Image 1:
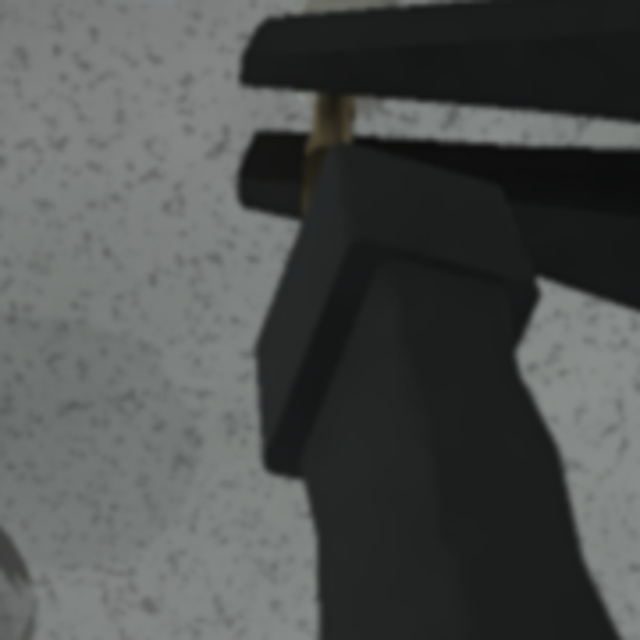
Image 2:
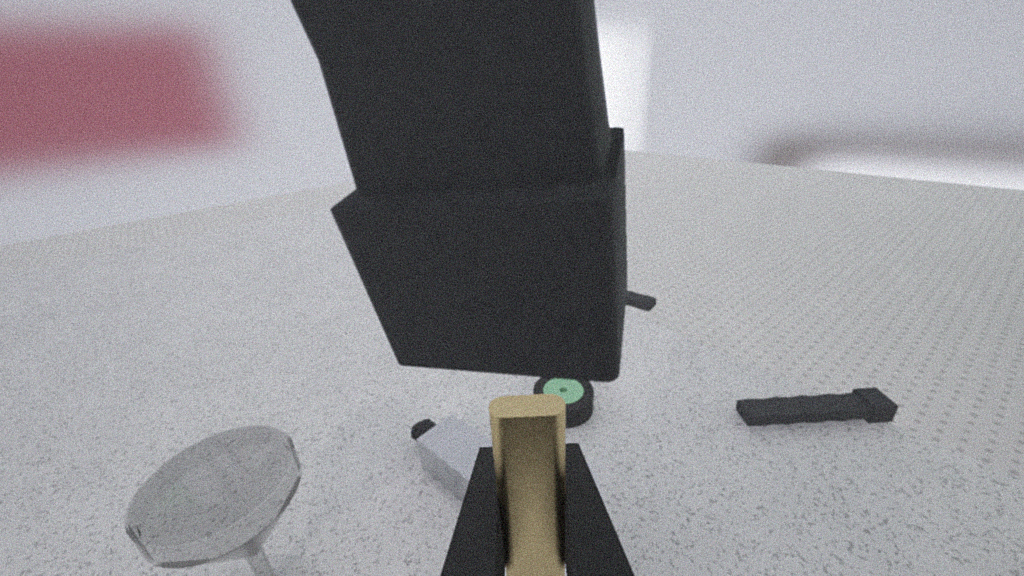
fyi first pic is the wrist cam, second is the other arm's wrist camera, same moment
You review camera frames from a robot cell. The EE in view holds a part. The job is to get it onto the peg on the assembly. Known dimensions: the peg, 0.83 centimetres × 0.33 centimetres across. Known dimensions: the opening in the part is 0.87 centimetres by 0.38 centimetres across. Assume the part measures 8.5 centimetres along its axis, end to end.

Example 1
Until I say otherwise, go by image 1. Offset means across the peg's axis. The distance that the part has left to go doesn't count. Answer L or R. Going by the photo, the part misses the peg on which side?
R
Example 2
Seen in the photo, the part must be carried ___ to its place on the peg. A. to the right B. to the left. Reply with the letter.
B
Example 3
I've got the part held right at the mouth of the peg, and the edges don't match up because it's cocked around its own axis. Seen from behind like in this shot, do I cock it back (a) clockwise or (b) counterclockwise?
b
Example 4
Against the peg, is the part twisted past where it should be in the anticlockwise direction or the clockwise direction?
clockwise
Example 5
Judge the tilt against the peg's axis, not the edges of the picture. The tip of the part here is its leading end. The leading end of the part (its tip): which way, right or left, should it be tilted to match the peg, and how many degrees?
Right, 8°
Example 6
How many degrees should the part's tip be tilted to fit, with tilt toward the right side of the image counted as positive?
8°
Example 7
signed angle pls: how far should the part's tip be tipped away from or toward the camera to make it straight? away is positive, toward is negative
+6°
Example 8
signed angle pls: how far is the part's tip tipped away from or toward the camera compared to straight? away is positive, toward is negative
-6°
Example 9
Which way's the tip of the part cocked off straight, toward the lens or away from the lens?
Toward
